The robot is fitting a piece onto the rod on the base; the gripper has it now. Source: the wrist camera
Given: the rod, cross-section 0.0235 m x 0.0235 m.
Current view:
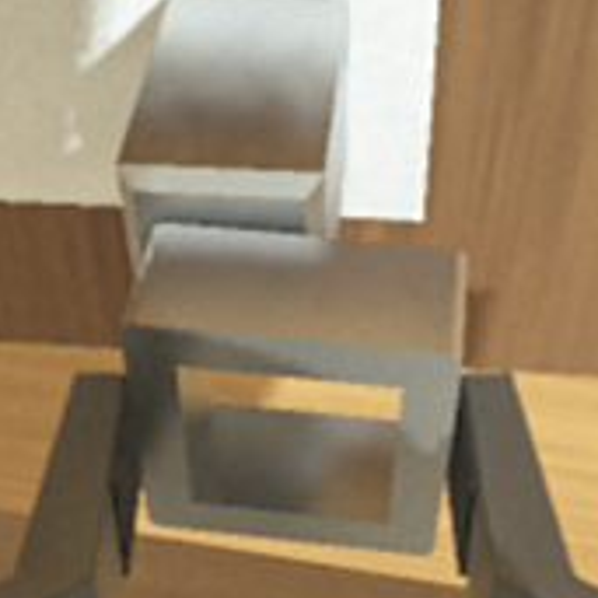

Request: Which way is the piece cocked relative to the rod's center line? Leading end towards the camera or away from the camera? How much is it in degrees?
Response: 1° away
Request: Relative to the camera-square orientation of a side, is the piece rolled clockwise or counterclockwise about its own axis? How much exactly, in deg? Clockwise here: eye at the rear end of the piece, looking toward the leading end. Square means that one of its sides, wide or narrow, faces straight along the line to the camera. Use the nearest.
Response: 7° counterclockwise
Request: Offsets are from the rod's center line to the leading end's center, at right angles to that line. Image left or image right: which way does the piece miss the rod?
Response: Image right
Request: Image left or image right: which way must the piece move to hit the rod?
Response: Image left
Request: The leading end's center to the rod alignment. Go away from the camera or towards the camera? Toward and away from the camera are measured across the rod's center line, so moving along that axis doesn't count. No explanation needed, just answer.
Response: towards
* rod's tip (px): (224, 260)
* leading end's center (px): (307, 346)
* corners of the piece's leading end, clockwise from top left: (151, 220), (469, 248), (439, 453), (175, 426)
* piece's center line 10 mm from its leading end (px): (296, 407)
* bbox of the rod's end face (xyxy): [131, 190, 308, 324]
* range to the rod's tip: 13.9 cm
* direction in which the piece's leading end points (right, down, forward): [0.13, -0.73, 0.67]
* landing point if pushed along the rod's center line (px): (308, 335)
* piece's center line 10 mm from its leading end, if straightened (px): (298, 408)
